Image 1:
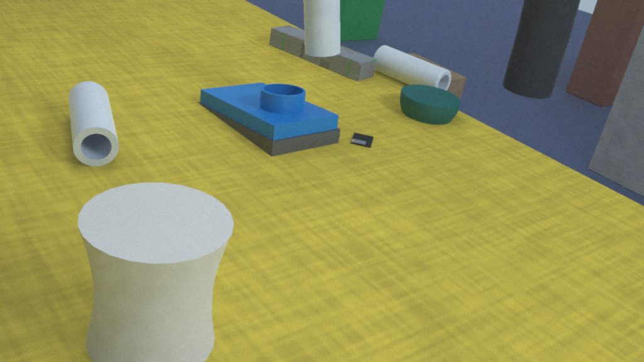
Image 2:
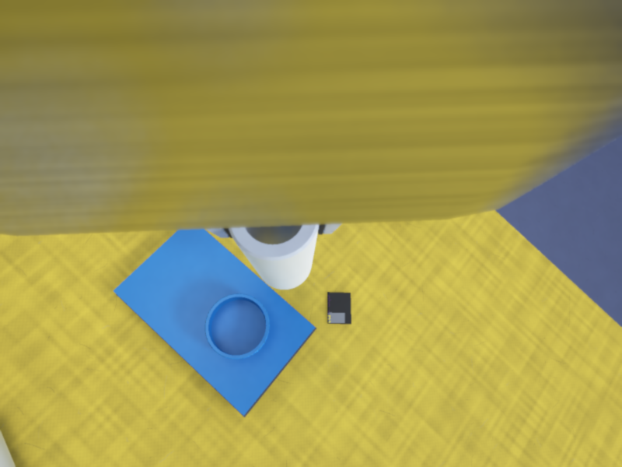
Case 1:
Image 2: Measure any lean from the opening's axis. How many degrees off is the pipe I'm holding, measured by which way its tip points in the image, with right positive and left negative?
6°
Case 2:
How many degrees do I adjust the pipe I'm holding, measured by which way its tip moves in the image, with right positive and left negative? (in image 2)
-6°
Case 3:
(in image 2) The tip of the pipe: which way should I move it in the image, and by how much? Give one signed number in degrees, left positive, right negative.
6°
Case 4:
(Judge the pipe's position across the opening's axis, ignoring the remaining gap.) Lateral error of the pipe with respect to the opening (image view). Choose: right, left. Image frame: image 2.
Right
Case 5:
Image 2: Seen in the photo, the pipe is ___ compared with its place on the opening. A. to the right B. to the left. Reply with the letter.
A
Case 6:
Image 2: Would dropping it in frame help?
Yes
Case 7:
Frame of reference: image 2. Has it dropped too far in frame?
No
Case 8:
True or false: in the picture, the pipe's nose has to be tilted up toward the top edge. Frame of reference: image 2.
False
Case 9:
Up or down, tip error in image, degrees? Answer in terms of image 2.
Up 4°
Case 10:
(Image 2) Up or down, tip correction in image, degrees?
Down 4°
